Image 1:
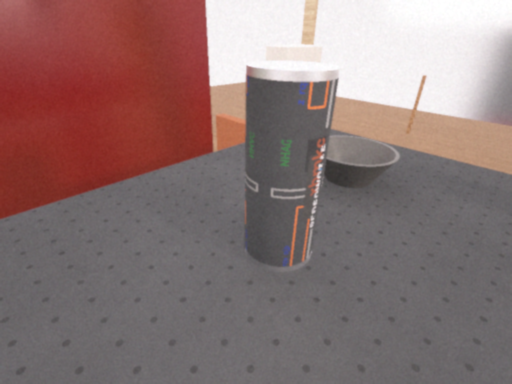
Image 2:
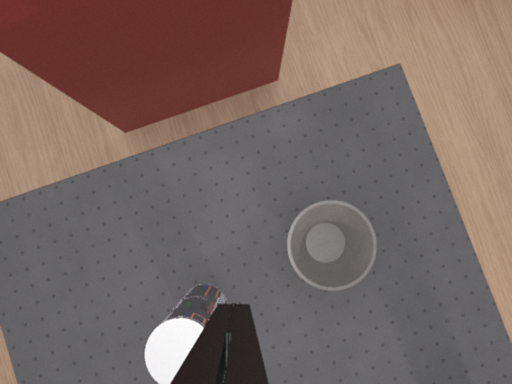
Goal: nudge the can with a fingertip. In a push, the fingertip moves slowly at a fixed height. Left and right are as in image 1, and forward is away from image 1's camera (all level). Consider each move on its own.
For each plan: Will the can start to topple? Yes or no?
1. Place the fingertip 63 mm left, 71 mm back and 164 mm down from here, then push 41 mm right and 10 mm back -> Yes
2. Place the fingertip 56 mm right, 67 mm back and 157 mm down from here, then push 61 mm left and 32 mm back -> Yes
